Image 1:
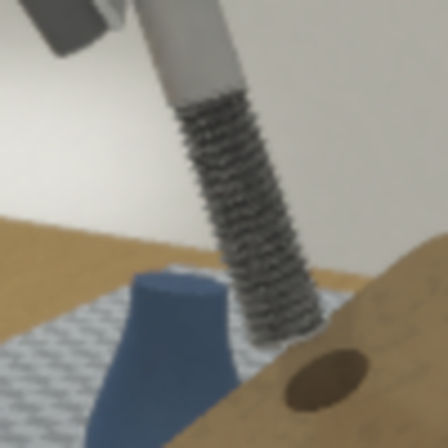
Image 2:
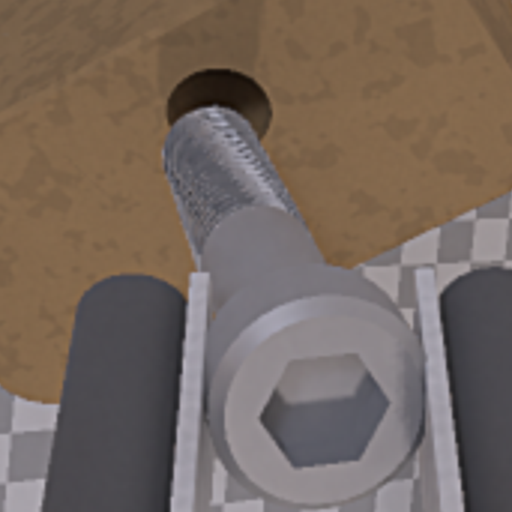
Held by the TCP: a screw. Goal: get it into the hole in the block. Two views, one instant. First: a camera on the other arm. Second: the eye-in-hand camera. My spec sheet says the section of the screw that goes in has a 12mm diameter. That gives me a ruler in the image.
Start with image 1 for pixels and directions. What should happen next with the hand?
Tilt the screw's back end 15° left and 13° to the near side, pivoting on its leading end. Shift the screw 0.8 mm right. Then push it straight in.
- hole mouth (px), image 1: [325, 380]
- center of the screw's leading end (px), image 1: [289, 335]
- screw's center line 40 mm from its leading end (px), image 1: [197, 66]
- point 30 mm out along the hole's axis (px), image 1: [214, 213]
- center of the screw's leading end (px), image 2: [209, 152]
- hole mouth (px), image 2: [219, 113]
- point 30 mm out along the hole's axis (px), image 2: [208, 264]
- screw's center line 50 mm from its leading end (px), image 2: [283, 316]
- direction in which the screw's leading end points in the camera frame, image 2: [-0.18, -0.20, 0.96]
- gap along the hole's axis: 8.6 mm
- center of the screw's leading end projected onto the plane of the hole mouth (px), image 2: [212, 113]
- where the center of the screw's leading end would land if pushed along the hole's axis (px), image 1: [320, 382]

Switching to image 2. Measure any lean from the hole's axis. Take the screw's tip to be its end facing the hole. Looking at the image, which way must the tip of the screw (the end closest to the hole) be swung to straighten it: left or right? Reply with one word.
right

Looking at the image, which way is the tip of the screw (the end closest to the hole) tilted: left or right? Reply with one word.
left
